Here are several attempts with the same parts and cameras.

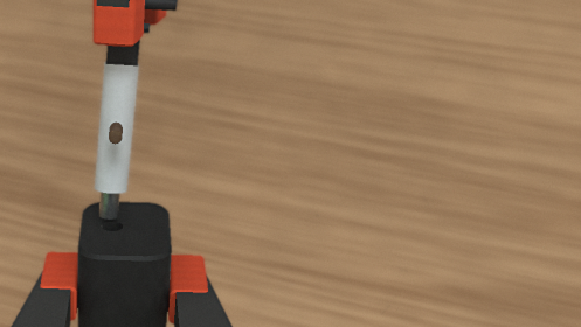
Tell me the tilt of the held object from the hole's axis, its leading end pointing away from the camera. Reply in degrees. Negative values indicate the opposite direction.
-10

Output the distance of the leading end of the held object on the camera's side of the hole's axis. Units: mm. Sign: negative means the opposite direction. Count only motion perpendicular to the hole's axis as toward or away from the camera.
-3.2

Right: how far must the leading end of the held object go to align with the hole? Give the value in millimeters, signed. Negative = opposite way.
0.9

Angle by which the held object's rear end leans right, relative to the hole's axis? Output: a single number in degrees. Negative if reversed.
4

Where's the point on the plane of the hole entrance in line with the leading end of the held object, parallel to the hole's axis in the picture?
[108, 219]

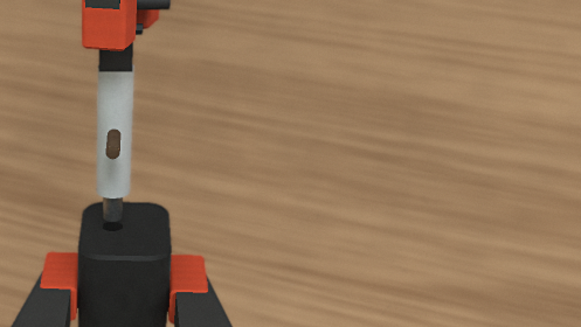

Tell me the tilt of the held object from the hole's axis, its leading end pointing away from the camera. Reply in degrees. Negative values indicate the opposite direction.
0

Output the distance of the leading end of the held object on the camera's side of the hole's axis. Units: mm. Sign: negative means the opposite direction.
0.0

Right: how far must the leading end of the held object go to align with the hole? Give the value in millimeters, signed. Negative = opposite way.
0.0

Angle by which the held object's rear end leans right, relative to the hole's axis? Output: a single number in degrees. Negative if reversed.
0

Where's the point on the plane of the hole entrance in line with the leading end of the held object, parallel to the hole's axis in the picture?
[112, 226]

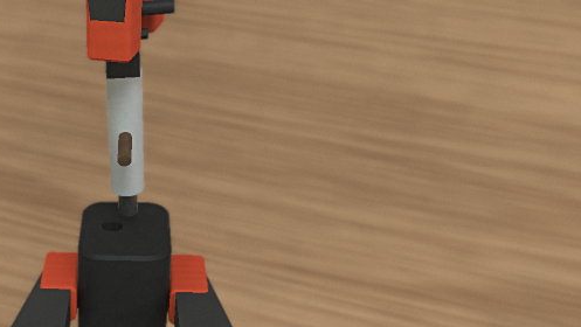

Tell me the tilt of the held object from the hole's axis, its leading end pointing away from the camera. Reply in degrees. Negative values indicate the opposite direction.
7

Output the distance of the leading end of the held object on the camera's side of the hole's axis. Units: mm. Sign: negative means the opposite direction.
-4.0

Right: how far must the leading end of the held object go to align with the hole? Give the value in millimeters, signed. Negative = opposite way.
-3.2

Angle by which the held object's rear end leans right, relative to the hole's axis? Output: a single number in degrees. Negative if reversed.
-3

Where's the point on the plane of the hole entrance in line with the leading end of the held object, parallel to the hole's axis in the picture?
[127, 218]

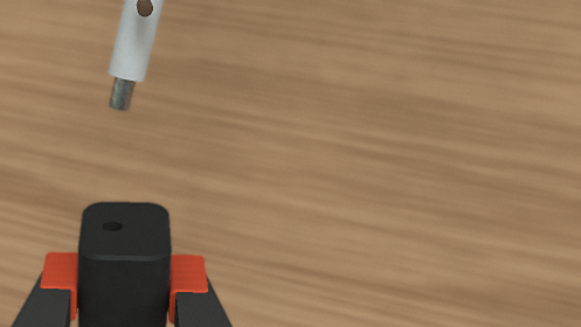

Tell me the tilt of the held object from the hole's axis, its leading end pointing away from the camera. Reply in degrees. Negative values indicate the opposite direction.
-8

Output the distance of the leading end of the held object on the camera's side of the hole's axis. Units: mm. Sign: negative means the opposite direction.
2.9

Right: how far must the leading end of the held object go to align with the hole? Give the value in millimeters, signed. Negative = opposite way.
-0.7

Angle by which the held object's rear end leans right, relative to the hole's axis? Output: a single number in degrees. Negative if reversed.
12

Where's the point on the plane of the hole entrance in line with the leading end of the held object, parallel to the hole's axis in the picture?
[115, 232]

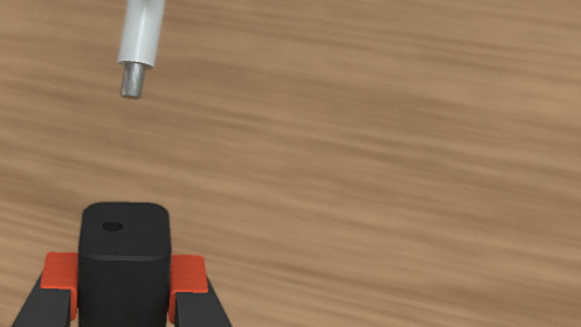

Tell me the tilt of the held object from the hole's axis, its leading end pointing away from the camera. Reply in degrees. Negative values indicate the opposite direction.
-28

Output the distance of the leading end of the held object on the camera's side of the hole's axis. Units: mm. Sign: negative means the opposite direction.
1.9

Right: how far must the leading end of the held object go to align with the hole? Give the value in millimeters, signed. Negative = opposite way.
-2.8

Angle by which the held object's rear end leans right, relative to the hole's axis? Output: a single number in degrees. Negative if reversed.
8

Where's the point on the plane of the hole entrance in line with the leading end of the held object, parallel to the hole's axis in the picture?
[125, 230]

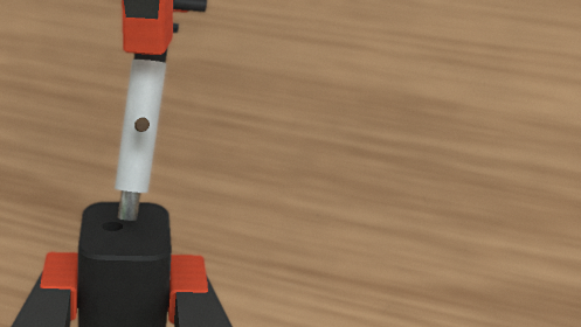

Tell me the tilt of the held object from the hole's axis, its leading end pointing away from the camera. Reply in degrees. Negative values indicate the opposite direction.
-20

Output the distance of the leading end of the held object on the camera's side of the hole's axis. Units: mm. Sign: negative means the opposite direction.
1.0

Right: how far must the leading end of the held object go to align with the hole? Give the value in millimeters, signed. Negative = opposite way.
-3.0

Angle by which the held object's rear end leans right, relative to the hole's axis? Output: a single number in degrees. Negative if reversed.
6

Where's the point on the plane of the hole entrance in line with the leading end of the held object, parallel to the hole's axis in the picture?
[126, 228]

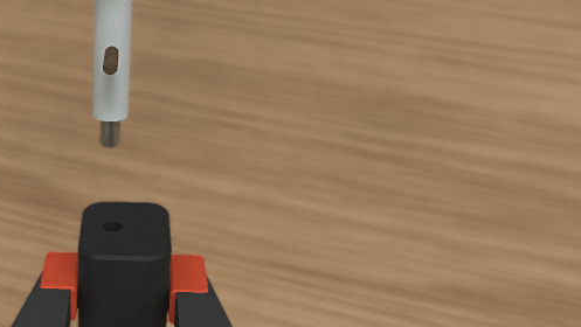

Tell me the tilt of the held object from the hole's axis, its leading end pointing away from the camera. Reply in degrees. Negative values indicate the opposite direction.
1

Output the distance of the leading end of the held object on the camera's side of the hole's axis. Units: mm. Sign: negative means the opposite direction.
-3.1

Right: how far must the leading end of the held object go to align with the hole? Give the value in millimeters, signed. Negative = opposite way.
0.9

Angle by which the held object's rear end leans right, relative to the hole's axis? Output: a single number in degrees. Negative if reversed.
0

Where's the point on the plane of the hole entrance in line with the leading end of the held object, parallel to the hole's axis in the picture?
[108, 219]

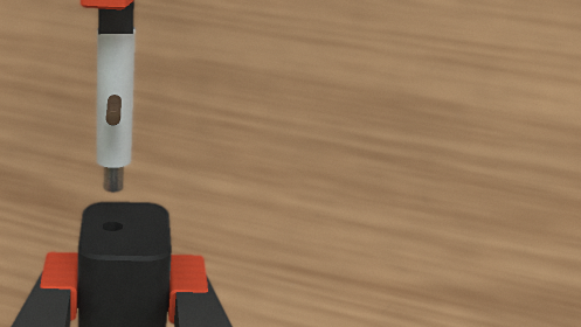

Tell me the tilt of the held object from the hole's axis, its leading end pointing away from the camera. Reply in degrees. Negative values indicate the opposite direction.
1

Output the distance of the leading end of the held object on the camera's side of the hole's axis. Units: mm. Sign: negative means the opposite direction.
2.1

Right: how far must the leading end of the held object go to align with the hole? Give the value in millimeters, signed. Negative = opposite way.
0.0

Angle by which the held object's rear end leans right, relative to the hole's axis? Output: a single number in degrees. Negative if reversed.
0

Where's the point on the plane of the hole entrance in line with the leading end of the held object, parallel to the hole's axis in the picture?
[112, 231]
